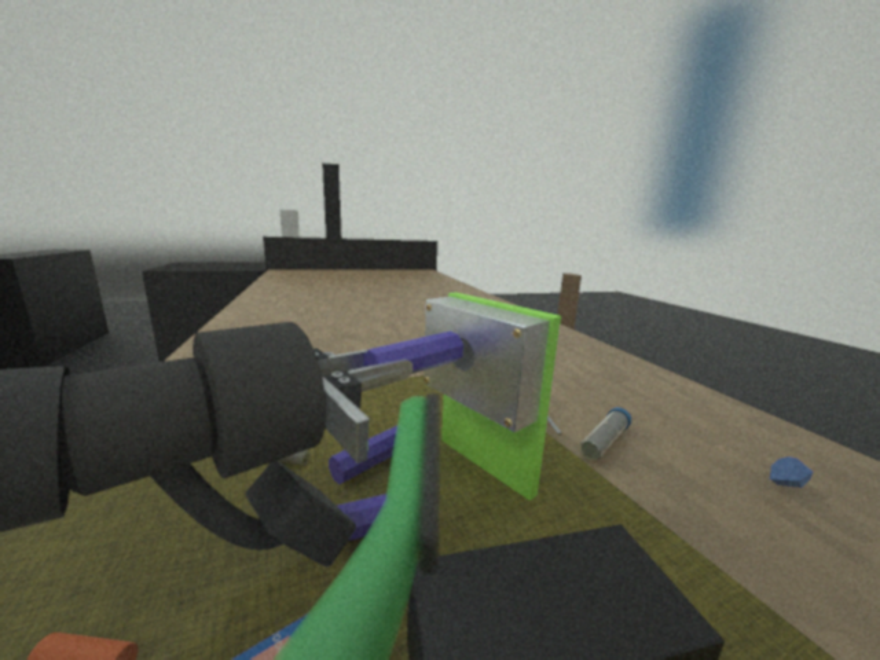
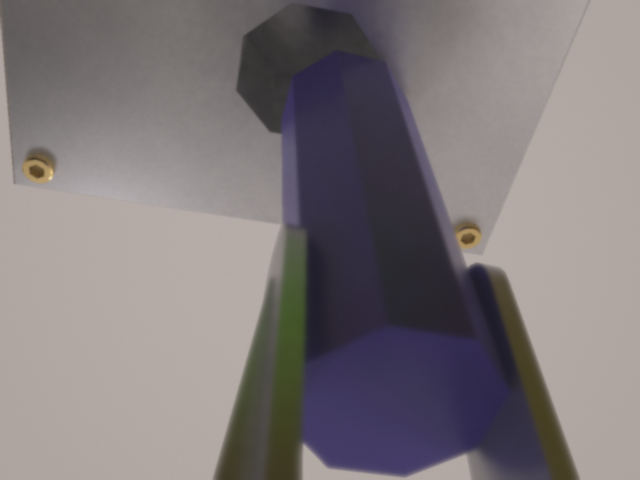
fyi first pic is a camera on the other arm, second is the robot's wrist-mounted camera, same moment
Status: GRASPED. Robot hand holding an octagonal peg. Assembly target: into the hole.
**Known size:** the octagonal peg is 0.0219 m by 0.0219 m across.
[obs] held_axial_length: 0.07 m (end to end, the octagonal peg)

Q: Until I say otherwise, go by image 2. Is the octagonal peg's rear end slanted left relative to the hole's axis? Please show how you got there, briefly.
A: Tip at [344, 111]
50 mm back along its center line: [375, 283]
If it were straight, that would be at [358, 288]
The difference has a component of 17.0 px right
At about 7.86 px/mm, that's 17.0 / 7.86 = 2.2 mm
Its rear end leans asin(2.2 / 50) = 3° that way, so its tip points left
Final answer: No
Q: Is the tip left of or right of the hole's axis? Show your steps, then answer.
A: Tip at [344, 111], hole at [308, 76]
Gap along the axis ≈ 1.8 mm
Pushed straight in, it lands at [344, 106]
Its miss has a component of 34.7 px right
Scale that way ≈ 5.43 px/mm
Offset = 34.7 / 5.43 = 6.4 mm
Final answer: Right
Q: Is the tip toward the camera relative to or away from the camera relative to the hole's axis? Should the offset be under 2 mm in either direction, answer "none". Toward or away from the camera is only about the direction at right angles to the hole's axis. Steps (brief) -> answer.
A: Image 2: tip at [344, 111], hole at [308, 76]
Image 1: tip at [453, 346], hole at [461, 354]
Let g be the gap along the axis, d the offset away from image 2's camera, and s the offset to the right in image 2
s ≈ 6.4 mm
In image 2 it looks 6.2 mm out along the axis: 0.4 g + 0.91 d - 0.06 s = 6.2
In image 1 it looks 4.4 mm out along the axis: 0.74 g - 0.16 d + 0.65 s = 4.4
Solving: g = 1.7 mm, d = 6.5 mm
Final answer: Away
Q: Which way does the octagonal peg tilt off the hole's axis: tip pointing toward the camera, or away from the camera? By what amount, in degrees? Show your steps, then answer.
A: Tip at [344, 111]
50 mm back along its center line: [375, 283]
If it were straight, that would be at [358, 288]
The difference has a component of 4.3 px toward the camera
At about 5.96 px/mm, that's 4.3 / 5.96 = 0.7 mm
Its rear end leans asin(0.7 / 50) = 1° that way, so its tip points away from the camera
Final answer: Away, 1 deg
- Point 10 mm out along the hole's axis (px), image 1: [452, 356]
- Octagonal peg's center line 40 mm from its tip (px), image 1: [410, 357]
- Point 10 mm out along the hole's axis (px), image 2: [308, 100]
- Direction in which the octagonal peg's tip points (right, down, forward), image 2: [-0.05, -0.59, 0.81]
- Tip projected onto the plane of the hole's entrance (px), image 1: [455, 345]
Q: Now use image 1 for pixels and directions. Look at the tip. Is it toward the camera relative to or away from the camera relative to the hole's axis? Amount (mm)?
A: Away, 4.8 mm
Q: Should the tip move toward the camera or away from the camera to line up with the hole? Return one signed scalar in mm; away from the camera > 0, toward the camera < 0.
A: -4.8
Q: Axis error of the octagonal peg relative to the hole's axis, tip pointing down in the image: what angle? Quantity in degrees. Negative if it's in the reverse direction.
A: 0
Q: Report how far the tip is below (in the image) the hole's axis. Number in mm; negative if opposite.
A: -7.7
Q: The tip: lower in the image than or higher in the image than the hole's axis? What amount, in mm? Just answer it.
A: Higher, 7.7 mm
